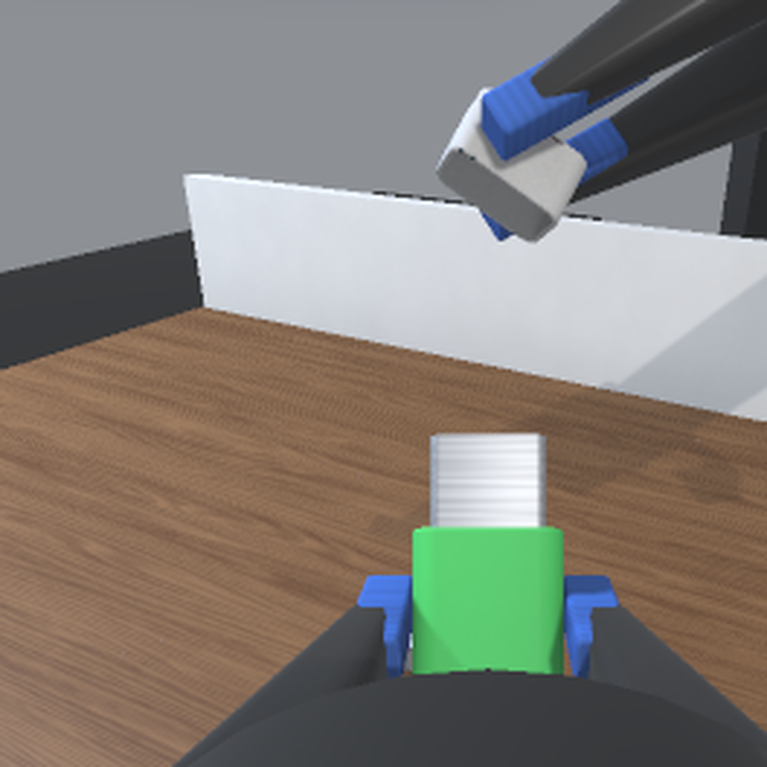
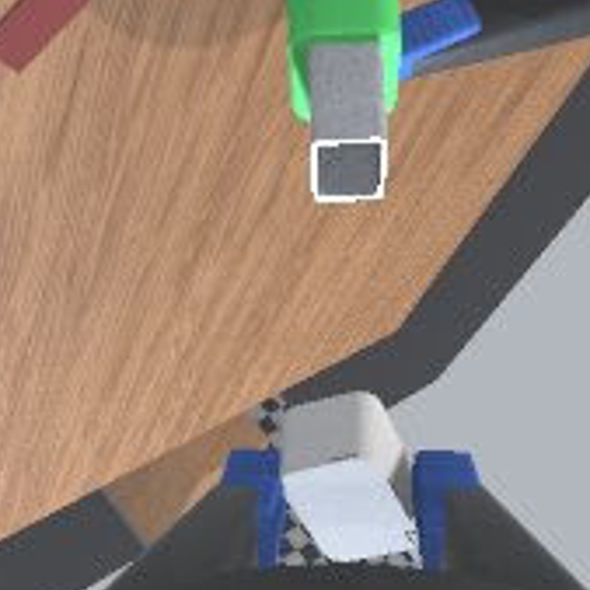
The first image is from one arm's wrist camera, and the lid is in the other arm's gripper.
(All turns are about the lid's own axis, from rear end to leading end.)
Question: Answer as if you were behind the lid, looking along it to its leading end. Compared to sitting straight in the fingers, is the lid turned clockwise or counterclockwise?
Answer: Counterclockwise
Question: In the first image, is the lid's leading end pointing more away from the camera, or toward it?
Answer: Toward
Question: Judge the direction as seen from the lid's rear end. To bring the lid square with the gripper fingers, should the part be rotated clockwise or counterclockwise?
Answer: Clockwise
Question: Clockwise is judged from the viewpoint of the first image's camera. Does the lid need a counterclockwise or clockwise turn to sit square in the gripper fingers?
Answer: Counterclockwise
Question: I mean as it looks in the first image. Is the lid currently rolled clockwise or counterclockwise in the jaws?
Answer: Clockwise
